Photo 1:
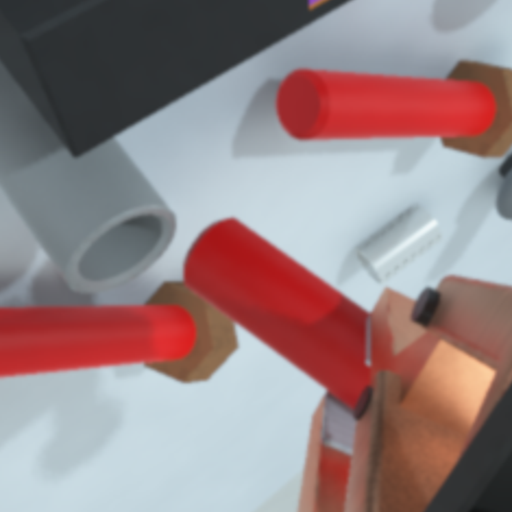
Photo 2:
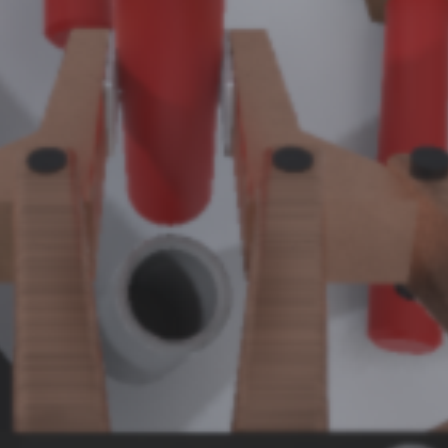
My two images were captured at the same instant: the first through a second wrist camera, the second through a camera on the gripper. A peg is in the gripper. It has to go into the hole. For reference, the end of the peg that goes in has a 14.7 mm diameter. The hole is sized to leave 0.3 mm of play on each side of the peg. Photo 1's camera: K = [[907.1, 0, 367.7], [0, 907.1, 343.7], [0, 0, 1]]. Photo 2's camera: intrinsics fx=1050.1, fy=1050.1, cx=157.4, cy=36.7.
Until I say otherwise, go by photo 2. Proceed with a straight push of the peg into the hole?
No. Swing the peg's back end 12° to the right and 10° toward the bottom of the picture, pivoting on its tip. Shift the peg 1.0 mm to the right and 16.9 mm toward the bottom of the picture. Then slide it straight in.
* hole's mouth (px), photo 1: [124, 252]
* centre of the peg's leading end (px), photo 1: [205, 248]
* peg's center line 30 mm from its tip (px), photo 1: [343, 347]
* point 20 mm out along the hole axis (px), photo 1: [195, 347]
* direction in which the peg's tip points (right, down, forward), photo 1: [-0.80, -0.57, 0.20]
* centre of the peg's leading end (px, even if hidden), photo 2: [169, 191]
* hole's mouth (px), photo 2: [174, 292]
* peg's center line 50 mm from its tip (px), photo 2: [169, 16]
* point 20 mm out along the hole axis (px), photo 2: [202, 263]
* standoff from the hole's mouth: 1.6 mm
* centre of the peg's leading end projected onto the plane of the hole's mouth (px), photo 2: [167, 193]
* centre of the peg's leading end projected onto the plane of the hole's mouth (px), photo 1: [200, 241]
